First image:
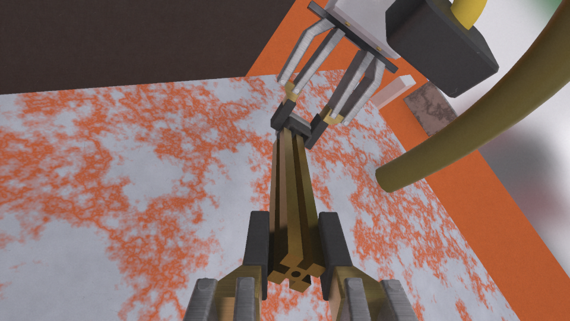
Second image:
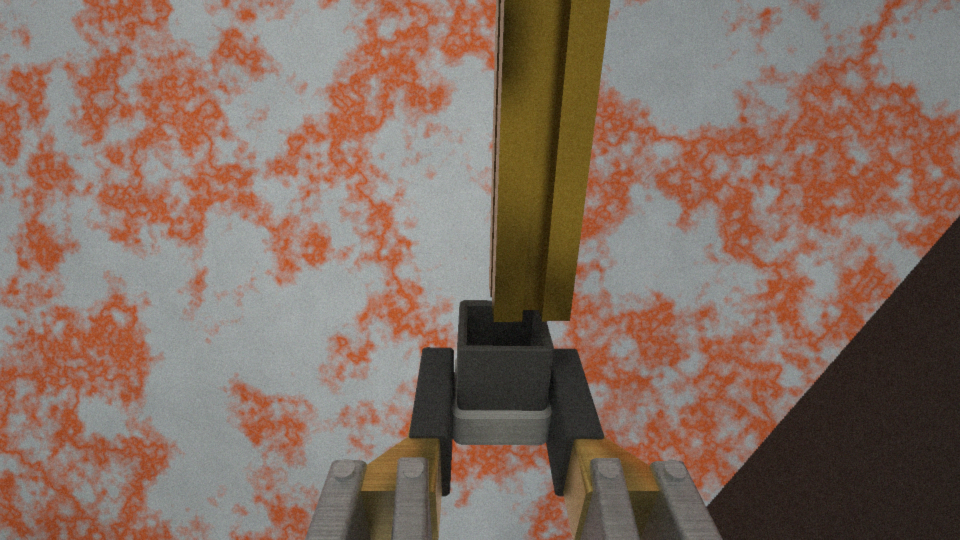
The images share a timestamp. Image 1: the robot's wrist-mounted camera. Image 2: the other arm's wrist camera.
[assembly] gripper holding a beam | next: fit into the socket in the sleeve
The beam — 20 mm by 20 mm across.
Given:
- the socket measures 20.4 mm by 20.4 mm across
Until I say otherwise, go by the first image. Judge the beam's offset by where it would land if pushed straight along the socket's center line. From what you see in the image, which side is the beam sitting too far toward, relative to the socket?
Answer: The left

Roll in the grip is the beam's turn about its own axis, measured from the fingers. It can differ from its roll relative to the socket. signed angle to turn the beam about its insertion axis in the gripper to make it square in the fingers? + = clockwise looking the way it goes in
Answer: -29.0°

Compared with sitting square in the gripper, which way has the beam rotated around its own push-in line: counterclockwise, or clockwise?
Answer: It has rotated clockwise, by 29.0 degrees.

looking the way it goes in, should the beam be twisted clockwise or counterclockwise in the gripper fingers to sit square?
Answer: counterclockwise

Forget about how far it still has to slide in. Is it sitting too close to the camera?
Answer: Yes

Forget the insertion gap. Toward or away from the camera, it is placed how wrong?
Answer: Too much toward the camera

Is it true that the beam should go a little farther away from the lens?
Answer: Yes

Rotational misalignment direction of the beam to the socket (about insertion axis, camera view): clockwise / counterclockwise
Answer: counterclockwise

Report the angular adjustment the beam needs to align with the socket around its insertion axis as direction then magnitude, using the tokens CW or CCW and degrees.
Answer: CW 1.8

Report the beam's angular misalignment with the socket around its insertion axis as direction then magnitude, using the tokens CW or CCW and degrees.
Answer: CCW 1.8
